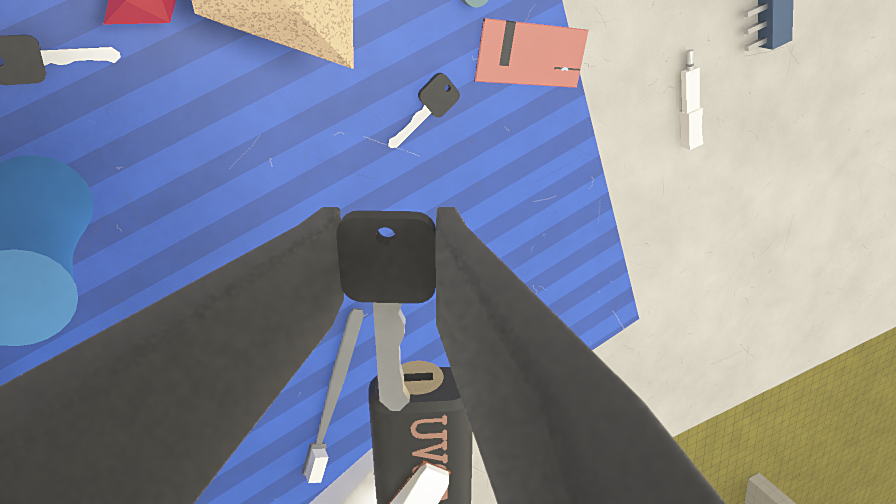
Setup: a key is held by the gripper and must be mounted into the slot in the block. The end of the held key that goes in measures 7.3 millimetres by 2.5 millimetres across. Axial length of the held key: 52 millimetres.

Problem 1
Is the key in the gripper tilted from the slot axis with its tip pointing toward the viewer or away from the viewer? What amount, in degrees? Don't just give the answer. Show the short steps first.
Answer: If it were straight, the key would be seen about 48° from end-on
It's seen about 48° from end-on
Its back end leans 48 - 48 = 0°
Answer: 0°

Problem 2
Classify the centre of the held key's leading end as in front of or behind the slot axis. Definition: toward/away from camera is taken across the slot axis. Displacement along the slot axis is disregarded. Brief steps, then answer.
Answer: Tip at (395, 407), slot at (417, 377)
Gap along the axis ≈ 0.1 mm
Pushed straight in, it lands at (395, 407)
Its miss has a component of 29.3 px toward the viewer
Scale that way ≈ 2.68 px/mm
Offset = 29.3 / 2.68 = 10.9 mm
Answer: In front

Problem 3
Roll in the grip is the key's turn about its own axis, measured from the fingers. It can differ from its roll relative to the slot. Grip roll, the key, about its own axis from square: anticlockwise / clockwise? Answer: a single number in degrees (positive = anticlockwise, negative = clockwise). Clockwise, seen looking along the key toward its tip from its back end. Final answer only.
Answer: -3

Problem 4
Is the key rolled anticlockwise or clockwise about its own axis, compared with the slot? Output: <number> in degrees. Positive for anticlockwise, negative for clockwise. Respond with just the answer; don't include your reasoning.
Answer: -7
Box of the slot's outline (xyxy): [402, 372, 433, 381]
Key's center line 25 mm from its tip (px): (391, 322)
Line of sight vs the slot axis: 50°
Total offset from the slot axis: 12.3 mm
